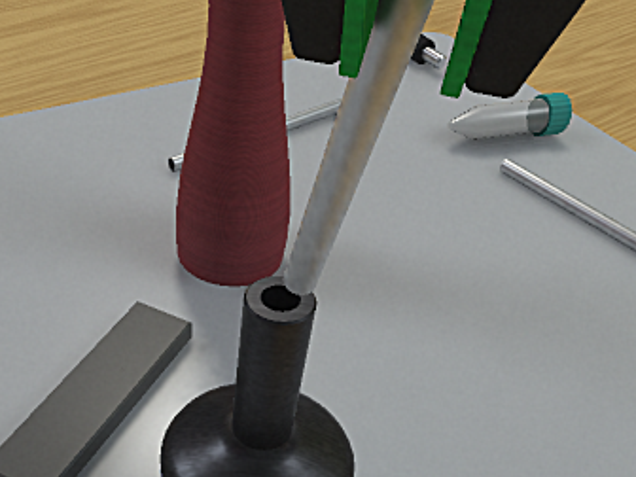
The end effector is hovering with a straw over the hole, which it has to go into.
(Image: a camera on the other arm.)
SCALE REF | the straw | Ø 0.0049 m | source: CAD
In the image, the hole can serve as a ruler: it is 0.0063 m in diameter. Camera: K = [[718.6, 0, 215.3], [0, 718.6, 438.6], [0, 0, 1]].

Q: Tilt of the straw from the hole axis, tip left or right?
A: Left
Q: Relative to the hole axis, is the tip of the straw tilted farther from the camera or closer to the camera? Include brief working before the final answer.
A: If it were straight, the straw would be seen about 52° from end-on
It's seen about 35° from end-on
Its tail end leans 52 - 35 = 17° closer to the camera, so its tip points farther from the camera
So: Farther
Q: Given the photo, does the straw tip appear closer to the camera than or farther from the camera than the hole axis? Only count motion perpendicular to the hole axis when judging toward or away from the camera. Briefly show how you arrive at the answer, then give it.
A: Tip at (300, 280), hole at (280, 298)
Gap along the axis ≈ 6.5 mm
Pushed straight in, it lands at (294, 314)
Its miss has a component of 13.8 px closer to the camera
Scale that way ≈ 4.3 px/mm
Offset = 13.8 / 4.3 = 3.2 mm
So: Closer
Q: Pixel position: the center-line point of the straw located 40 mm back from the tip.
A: (388, 41)
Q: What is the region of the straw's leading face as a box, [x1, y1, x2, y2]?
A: [283, 265, 316, 294]
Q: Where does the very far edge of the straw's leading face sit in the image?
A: (302, 266)
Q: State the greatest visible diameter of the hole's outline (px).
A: 41 px
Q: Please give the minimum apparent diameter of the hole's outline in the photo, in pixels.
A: 26 px
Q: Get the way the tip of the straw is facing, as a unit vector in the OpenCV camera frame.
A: [-0.10, 0.35, 0.93]
